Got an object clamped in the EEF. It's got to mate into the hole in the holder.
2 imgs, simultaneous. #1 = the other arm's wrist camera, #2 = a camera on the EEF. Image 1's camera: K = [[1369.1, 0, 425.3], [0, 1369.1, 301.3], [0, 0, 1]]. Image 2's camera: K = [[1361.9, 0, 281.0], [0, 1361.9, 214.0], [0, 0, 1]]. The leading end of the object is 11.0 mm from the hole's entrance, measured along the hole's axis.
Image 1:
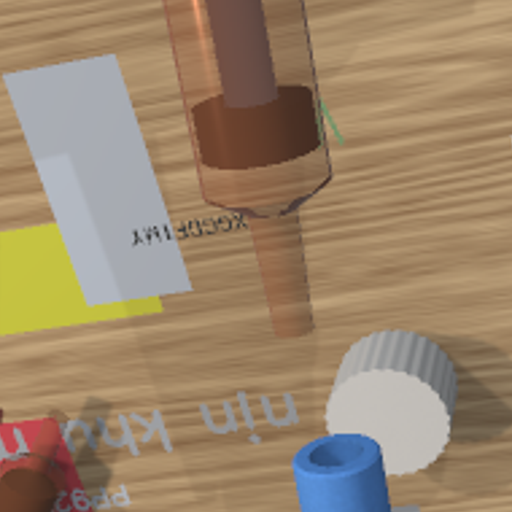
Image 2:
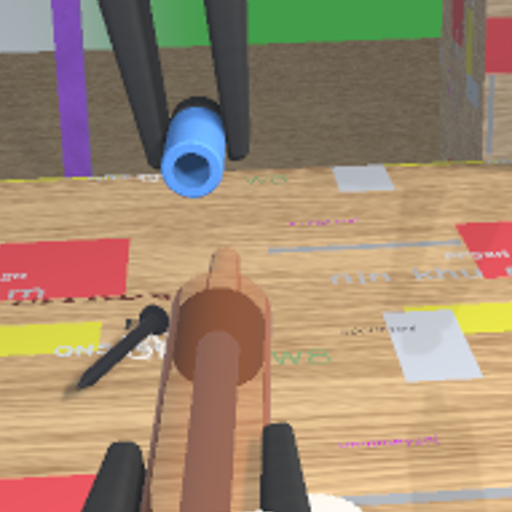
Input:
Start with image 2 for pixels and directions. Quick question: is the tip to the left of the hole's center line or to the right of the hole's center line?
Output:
right

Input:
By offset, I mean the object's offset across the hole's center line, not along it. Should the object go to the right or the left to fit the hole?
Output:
It should go to the left.

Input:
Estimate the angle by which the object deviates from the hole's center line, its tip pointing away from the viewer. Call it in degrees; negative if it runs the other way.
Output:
0.0

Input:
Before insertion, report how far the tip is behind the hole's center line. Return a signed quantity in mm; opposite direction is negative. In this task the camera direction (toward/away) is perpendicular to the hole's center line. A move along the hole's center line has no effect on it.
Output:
10.5

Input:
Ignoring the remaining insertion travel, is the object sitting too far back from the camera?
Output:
Yes.
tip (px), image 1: [294, 330]
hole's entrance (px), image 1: [336, 453]
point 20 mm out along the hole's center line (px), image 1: [307, 294]
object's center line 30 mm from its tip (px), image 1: [249, 89]
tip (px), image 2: [225, 260]
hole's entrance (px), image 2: [191, 170]
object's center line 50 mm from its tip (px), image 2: [211, 432]
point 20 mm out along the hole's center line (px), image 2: [184, 221]
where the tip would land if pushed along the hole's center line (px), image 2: [228, 231]
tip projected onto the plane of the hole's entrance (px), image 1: [309, 410]

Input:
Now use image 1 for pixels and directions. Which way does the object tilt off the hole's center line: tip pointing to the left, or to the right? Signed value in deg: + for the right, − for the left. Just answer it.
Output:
0.0

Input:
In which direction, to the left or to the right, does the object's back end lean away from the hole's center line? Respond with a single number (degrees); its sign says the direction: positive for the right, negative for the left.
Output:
0.0
